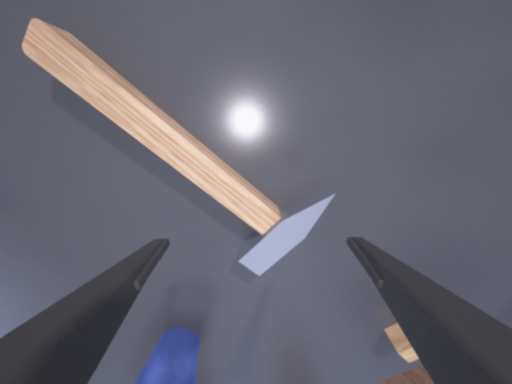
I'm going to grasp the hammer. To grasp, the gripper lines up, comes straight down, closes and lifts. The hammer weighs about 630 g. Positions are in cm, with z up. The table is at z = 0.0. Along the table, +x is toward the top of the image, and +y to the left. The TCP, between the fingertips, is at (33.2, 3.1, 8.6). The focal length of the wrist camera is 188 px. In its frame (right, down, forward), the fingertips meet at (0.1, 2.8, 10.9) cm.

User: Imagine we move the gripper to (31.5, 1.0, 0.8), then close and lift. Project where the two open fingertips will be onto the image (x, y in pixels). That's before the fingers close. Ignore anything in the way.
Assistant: (226, 206) and (329, 205)

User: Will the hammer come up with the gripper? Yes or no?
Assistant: No
